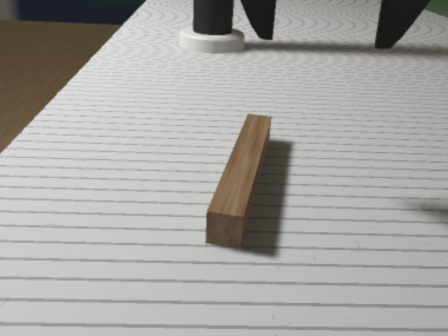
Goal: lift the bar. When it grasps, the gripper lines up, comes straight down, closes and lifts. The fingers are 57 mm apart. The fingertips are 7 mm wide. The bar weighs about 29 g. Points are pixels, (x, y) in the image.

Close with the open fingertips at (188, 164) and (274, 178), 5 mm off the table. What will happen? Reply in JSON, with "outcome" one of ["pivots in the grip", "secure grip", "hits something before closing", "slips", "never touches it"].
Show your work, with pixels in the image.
Way in: clear.
The fingers overlap it by 14 mm from their tips.
Width at the pads: 17 mm
Once gripped, the pads press on it head-on.
Weight: about 29 g
Center of mass: (245, 167), 0 mm horizontally from the middle of where it's gripped
The pads can hold that.
Answer: {"outcome": "secure grip"}
